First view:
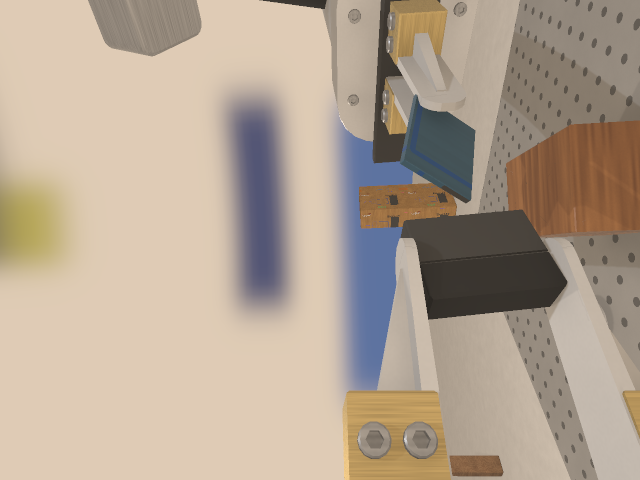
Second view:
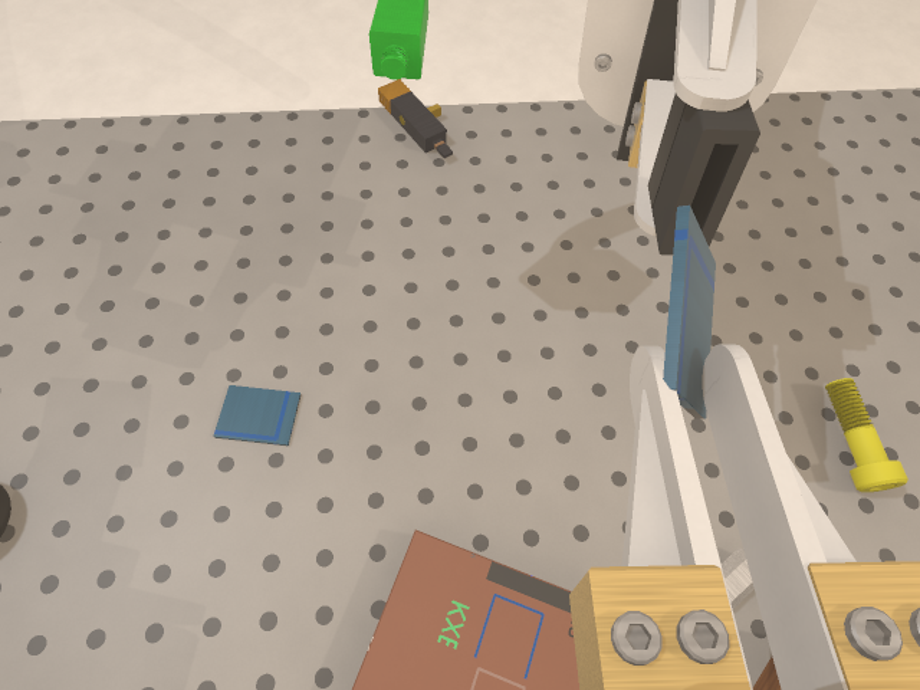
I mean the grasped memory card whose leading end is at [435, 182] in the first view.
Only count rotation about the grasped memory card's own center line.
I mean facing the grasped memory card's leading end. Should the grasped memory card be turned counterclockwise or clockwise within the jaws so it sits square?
counterclockwise
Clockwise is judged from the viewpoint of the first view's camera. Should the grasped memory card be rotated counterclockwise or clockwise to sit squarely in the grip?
counterclockwise
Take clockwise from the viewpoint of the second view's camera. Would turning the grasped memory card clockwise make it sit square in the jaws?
yes
